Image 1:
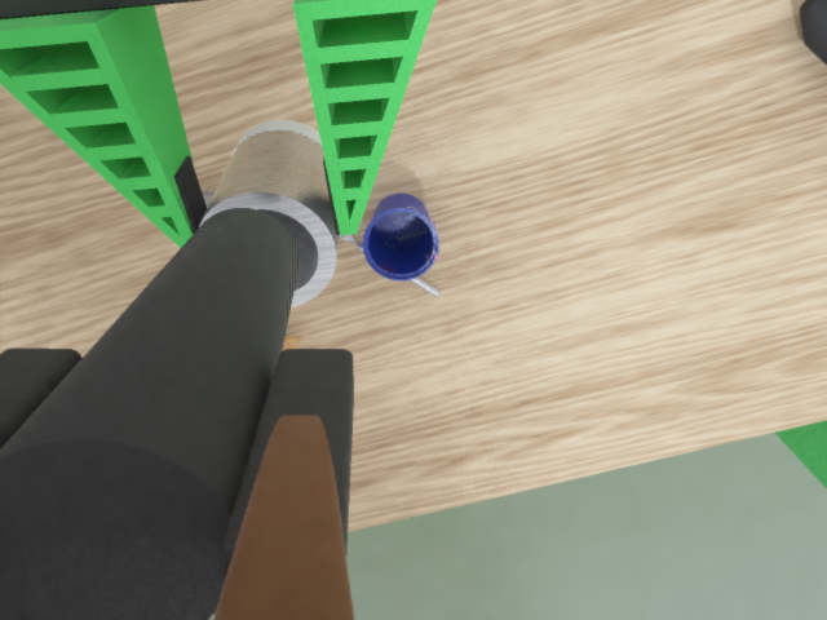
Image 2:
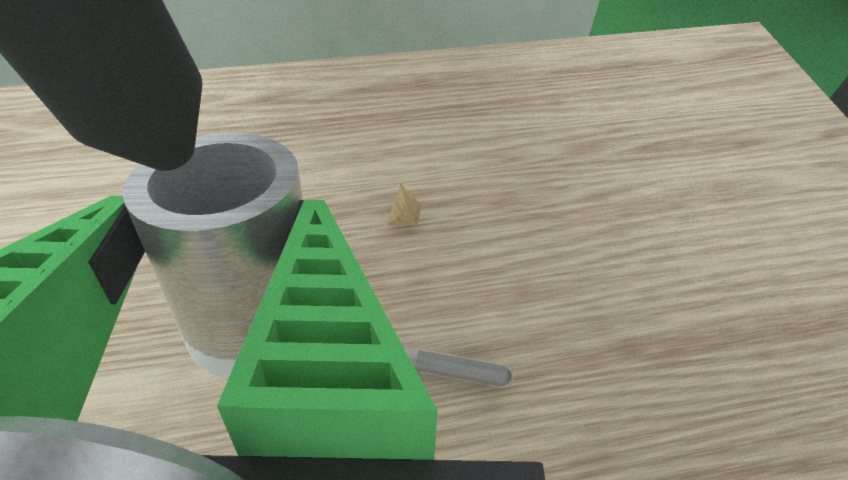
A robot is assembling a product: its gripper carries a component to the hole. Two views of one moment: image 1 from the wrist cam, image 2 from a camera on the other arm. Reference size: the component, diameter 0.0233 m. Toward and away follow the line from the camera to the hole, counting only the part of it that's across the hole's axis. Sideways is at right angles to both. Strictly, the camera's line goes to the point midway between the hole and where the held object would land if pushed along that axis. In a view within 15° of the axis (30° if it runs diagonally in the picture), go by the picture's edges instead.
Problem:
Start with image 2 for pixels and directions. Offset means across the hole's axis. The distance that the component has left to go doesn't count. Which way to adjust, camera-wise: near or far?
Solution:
Far.
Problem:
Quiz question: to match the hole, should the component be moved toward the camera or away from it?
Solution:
Away from it
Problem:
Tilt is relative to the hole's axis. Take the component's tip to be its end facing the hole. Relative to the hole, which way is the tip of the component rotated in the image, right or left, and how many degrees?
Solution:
Right, 11 degrees
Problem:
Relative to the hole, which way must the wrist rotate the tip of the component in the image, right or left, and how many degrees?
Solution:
Left, 11 degrees
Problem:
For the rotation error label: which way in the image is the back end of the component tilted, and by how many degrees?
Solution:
Left, 11°
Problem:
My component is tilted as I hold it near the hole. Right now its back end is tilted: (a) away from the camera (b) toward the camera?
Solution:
b
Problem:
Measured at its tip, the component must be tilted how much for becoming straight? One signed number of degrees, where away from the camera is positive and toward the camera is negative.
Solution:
-12°
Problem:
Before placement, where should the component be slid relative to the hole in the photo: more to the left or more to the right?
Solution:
It should be slid more to the right.
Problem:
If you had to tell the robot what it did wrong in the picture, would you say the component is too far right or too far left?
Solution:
I'd say it's too far left.
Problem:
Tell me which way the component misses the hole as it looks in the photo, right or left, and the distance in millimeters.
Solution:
Left, 6.5 millimeters
